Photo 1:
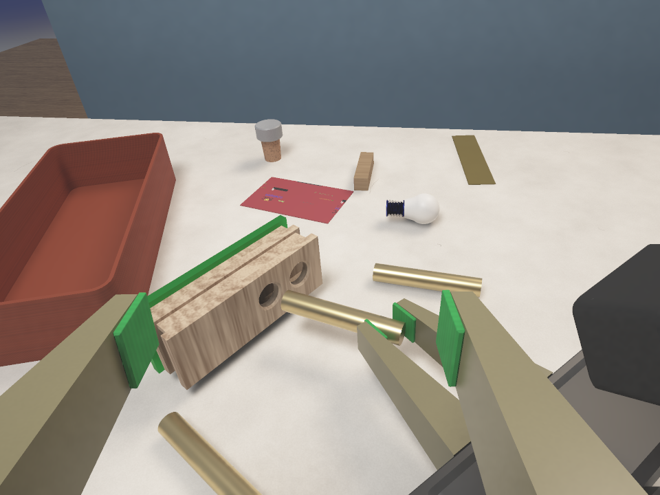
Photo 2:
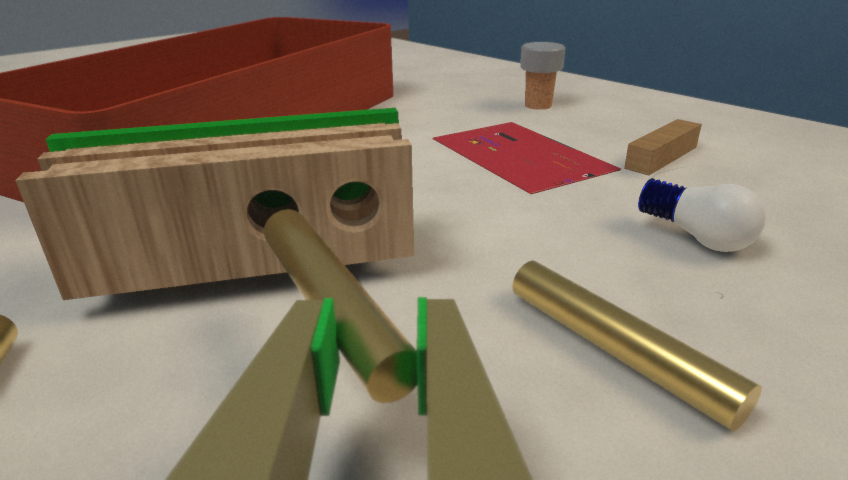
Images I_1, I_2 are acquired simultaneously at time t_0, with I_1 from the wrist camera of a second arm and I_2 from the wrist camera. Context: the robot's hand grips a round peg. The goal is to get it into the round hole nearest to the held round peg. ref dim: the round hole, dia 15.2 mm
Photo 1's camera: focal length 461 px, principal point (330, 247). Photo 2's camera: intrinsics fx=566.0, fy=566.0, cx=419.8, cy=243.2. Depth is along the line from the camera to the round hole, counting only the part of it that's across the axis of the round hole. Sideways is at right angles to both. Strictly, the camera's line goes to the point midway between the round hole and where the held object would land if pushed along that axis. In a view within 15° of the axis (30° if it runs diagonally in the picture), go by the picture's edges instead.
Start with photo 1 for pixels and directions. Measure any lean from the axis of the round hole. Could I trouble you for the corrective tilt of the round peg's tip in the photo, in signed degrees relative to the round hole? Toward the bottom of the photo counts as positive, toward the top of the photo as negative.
-14°
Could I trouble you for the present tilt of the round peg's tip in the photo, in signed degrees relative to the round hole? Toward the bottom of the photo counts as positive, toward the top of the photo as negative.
+14°
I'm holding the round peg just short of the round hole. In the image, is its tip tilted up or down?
Down
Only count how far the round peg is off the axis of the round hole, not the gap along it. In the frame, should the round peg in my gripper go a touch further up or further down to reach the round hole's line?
down
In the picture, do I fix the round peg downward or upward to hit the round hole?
Fix it downward in the picture.
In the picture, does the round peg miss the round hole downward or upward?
It misses upward in the picture.
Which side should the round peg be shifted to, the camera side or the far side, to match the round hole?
The camera side, 2 mm.
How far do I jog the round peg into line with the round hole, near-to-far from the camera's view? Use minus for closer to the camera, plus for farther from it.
-2 mm
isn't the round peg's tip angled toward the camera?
yes
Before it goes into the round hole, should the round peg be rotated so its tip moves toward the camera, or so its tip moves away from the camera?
It should be rotated so its tip moves away from the camera.
